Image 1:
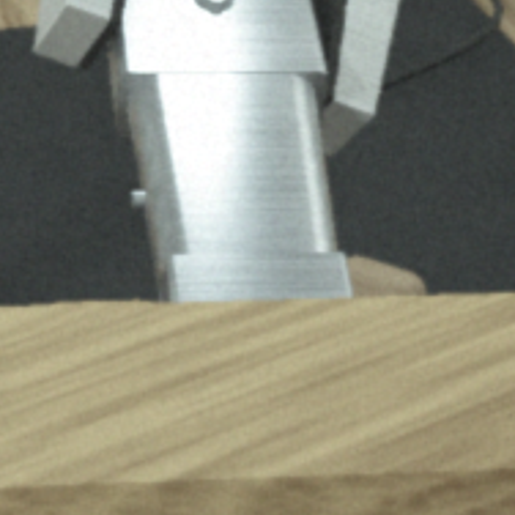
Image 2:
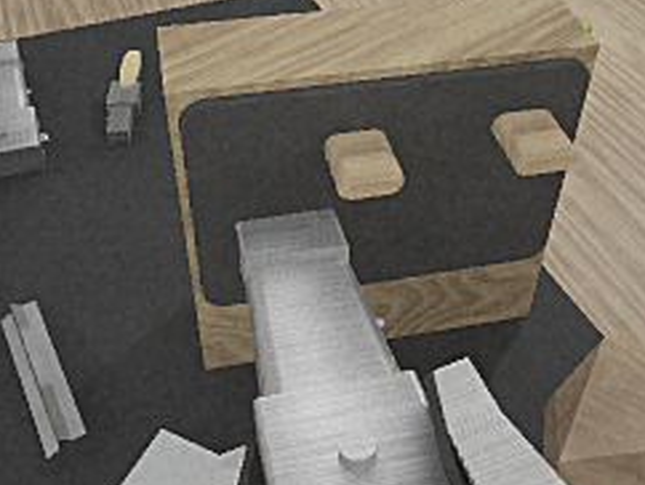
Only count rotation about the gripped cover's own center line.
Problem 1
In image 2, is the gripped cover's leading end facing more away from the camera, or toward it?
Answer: Away

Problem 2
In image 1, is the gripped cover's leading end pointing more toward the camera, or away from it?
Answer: Toward

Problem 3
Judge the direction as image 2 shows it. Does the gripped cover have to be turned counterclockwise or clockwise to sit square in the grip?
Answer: Counterclockwise
